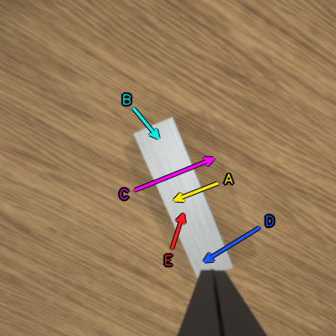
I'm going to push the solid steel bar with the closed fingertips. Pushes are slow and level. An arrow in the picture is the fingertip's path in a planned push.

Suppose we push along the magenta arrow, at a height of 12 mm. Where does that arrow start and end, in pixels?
From (135, 190) to (212, 159)

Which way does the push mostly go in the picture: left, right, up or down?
right

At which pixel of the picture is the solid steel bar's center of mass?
(186, 201)

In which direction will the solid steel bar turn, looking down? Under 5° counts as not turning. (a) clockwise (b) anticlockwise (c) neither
a
